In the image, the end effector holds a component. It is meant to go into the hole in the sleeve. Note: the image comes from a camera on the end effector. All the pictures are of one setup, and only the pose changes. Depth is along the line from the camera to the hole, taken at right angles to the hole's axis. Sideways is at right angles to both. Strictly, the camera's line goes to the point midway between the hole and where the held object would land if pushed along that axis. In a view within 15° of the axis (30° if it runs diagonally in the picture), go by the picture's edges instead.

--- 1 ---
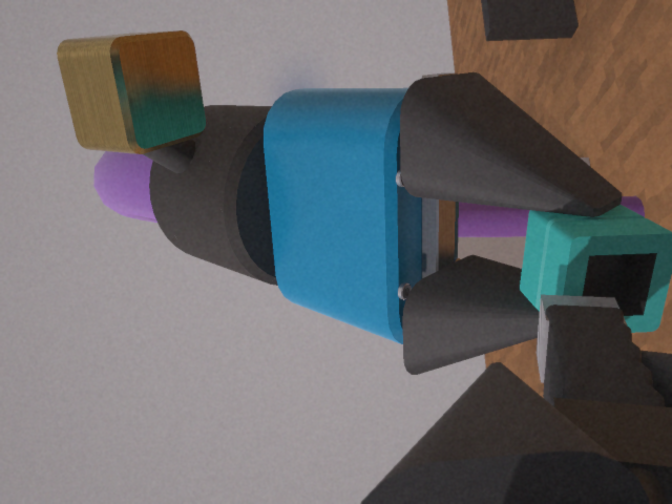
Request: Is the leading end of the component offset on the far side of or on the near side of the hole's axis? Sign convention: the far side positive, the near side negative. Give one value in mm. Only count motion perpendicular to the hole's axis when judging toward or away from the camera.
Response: -2.1
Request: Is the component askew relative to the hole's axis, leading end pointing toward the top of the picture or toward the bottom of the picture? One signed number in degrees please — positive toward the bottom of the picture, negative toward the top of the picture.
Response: -12

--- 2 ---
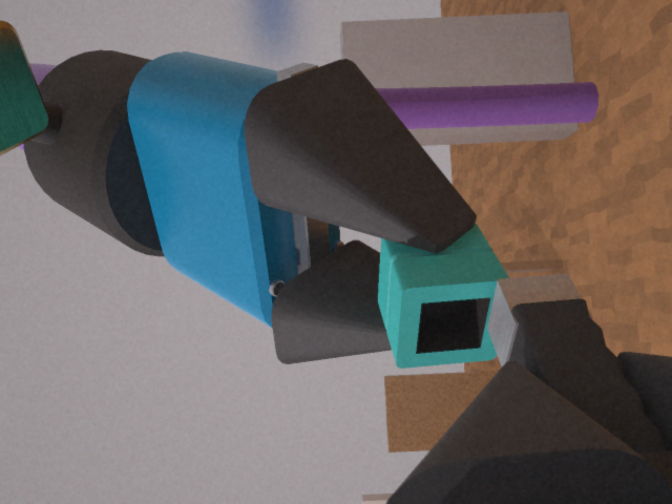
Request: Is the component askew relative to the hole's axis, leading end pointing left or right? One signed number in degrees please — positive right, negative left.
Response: 5

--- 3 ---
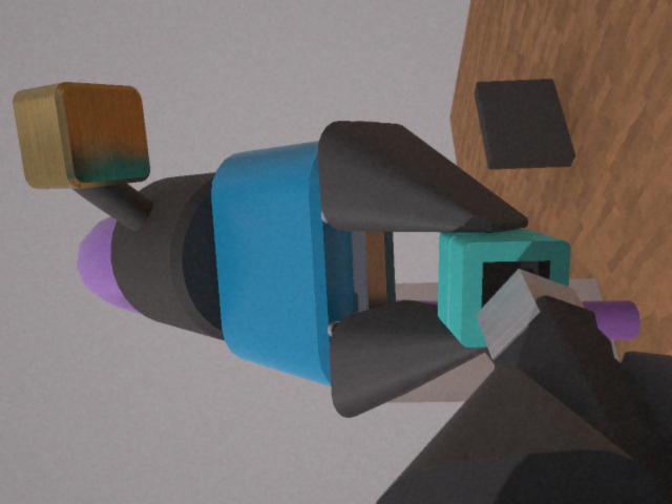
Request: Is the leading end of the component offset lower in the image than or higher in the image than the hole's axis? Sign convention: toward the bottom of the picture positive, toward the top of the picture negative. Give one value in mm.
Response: 0.0
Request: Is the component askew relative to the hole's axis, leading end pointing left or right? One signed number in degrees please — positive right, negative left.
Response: -2

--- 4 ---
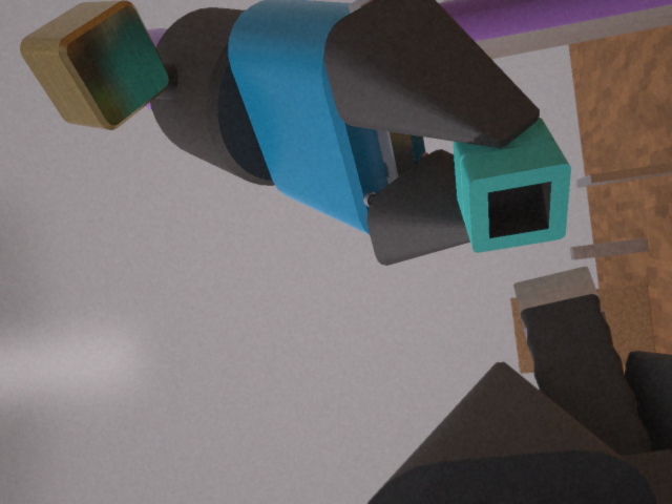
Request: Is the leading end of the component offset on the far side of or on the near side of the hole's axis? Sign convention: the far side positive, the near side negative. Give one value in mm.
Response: 0.1
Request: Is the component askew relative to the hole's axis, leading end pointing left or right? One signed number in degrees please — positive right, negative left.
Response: 5

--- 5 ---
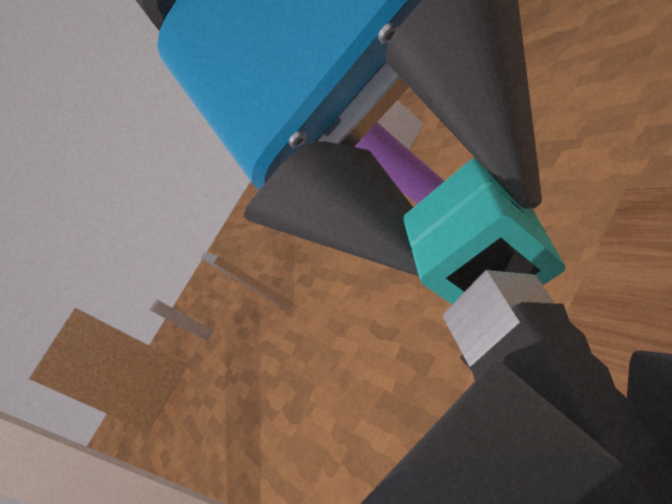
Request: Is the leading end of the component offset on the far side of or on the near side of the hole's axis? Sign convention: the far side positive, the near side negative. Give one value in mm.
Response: -4.3
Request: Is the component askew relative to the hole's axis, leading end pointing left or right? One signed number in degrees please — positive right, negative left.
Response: -9

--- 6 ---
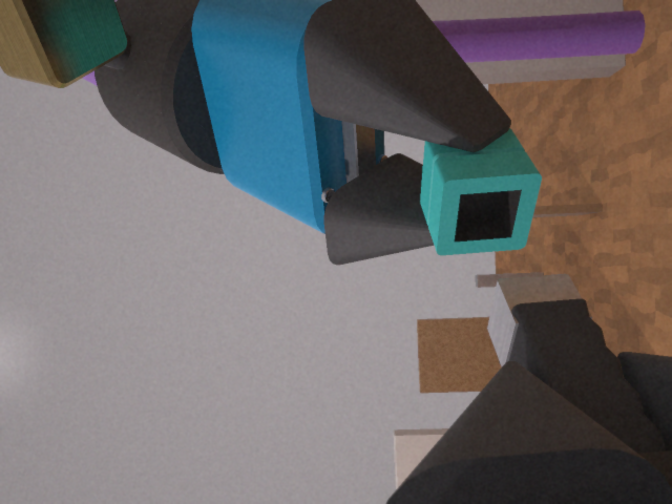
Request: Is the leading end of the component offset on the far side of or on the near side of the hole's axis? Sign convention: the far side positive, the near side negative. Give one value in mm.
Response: 0.0
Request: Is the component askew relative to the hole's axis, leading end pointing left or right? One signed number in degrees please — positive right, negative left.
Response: 0

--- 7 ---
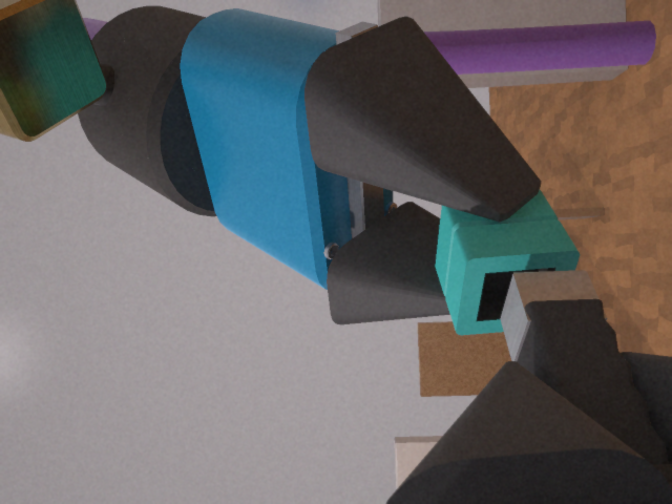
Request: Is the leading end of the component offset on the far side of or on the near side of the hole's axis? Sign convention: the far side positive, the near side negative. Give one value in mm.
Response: -1.5
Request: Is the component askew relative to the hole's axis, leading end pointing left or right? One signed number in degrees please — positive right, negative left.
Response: 5

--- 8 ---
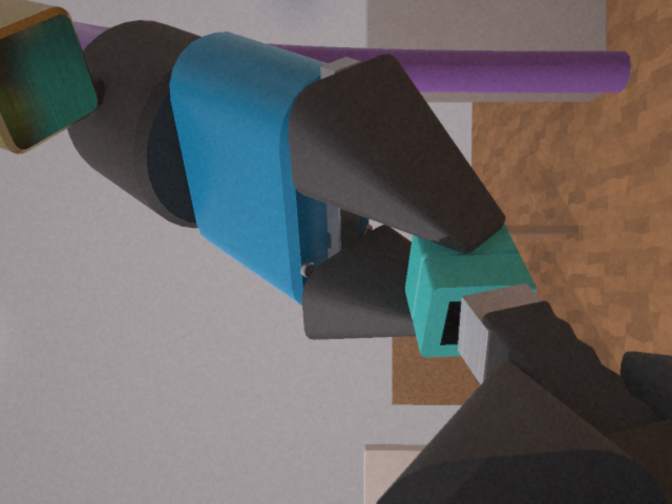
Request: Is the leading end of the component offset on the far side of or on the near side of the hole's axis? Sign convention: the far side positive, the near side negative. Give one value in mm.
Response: -8.1
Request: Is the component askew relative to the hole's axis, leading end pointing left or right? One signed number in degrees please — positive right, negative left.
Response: -13
